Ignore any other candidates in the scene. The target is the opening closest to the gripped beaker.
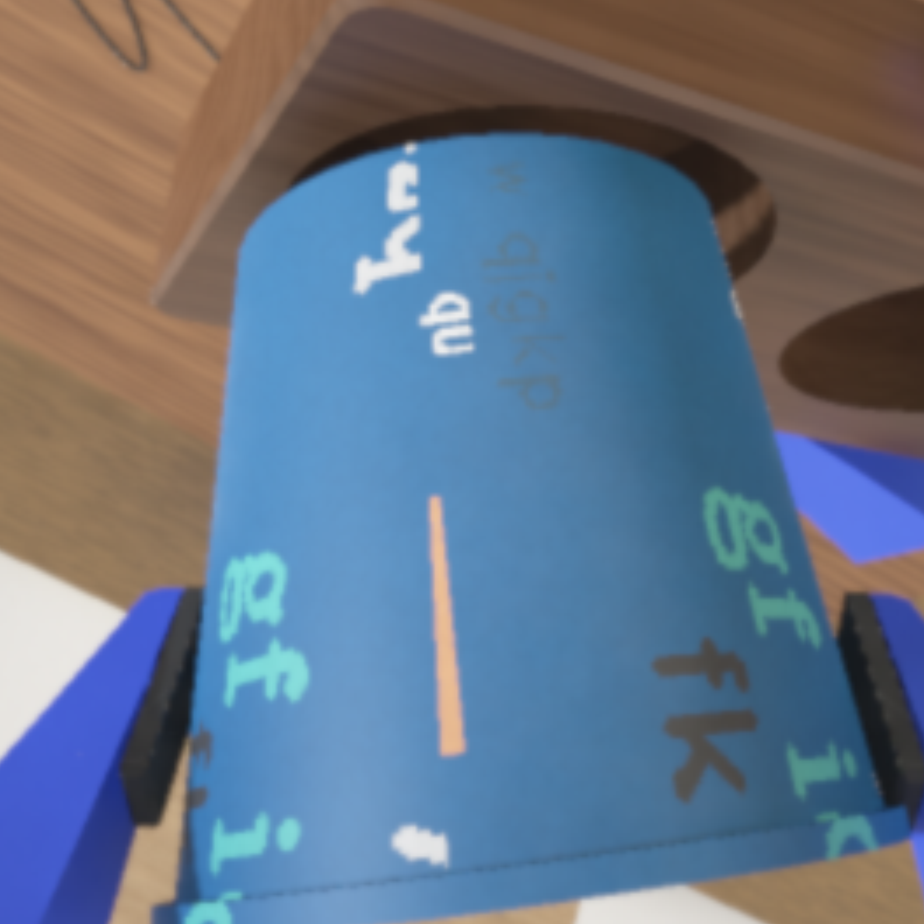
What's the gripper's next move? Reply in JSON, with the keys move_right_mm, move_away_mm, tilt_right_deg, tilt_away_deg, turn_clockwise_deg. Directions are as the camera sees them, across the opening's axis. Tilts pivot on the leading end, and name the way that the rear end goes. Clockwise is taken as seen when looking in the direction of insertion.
{"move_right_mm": 4.9, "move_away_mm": 1.4, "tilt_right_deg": -7, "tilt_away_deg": 1, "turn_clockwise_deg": 0}

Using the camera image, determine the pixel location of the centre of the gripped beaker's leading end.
[481, 263]

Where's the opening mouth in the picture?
[529, 239]

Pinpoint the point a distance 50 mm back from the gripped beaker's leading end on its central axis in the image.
[534, 828]

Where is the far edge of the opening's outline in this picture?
[523, 329]

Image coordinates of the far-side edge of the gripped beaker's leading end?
[483, 350]

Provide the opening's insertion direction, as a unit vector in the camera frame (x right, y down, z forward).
[0.00, -0.88, 0.48]

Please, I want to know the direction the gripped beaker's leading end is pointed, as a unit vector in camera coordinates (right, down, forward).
[-0.11, -0.86, 0.49]

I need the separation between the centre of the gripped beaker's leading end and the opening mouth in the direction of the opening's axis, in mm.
3.6 mm

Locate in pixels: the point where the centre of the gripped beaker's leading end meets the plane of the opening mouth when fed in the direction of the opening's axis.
[482, 231]

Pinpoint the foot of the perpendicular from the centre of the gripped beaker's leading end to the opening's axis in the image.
[529, 270]
